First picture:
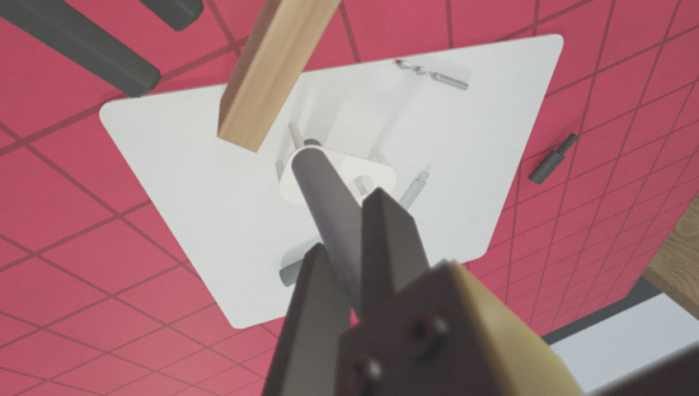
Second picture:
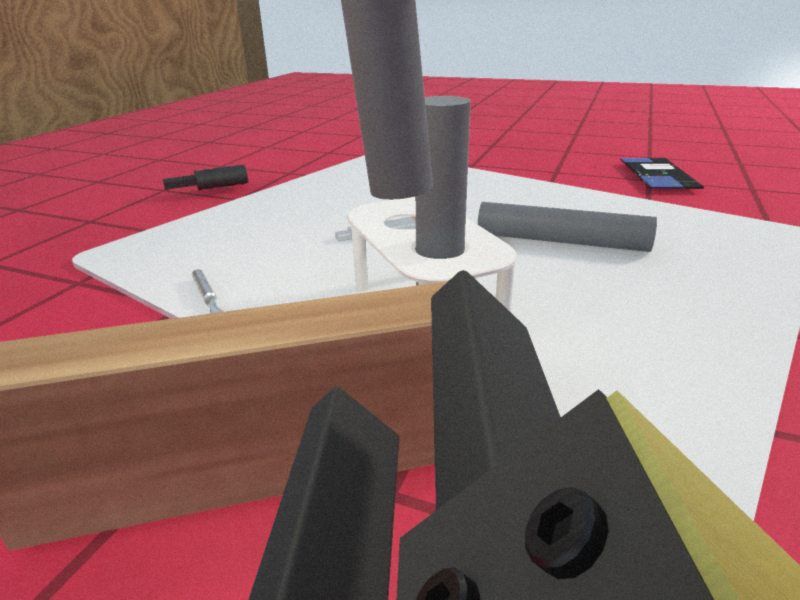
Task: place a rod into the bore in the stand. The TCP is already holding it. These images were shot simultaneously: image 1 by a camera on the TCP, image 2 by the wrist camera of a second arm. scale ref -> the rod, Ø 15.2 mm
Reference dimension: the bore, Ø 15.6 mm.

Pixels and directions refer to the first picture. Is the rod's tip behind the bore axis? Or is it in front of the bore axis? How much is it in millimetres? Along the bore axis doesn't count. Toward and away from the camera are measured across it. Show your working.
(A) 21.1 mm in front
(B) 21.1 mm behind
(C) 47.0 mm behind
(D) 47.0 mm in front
The first picture: tip at (309, 164), bore at (361, 187)
The second picture: tip at (401, 188), bore at (405, 219)
Let g be the gap along the axis, d the offset away from the first picture's camera, and s the offset to the right in the first picture
s ≈ -17.7 mm
In the first picture it looks -18.1 mm out along the axis: 0.66 g + 0.75 d + 0.06 s = -18.1
In the second picture it looks 7.4 mm out along the axis: 0.93 g + 0.34 d + 0.13 s = 7.4
Solving: g = 27.6 mm, d = -47.0 mm
Answer: D

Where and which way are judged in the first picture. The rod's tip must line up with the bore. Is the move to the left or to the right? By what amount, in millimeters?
Right, 17.7 mm

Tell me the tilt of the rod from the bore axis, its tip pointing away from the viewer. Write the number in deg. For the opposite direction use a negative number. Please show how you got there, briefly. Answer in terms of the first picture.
If it were straight, the rod would be seen about 34° from end-on
It's seen about 31° from end-on
Its rear end leans 34 - 31 = 3° toward the viewer, so its tip points away from the viewer
Answer: 3

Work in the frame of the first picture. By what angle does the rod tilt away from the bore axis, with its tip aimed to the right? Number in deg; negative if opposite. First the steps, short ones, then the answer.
Tip at (309, 164)
50 mm back along its center line: (355, 246)
If it were straight, that would be at (342, 258)
The difference has a component of 16.2 px to the right
At about 3.56 px/mm, that's 16.2 / 3.56 = 4.6 mm
Its rear end leans asin(4.6 / 50) = 5° that way, so its tip points to the left
Answer: -5

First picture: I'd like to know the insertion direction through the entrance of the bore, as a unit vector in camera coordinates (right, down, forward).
[-0.29, -0.61, 0.74]

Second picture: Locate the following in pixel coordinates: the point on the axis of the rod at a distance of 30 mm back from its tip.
(384, 53)

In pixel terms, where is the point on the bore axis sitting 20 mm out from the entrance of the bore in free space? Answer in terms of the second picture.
(404, 162)

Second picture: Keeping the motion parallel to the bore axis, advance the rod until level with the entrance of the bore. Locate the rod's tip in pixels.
(403, 289)

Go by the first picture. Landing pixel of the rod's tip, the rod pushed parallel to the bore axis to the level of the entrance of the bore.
(298, 133)

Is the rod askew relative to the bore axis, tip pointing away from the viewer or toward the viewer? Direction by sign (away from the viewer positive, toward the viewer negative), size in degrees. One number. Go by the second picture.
0
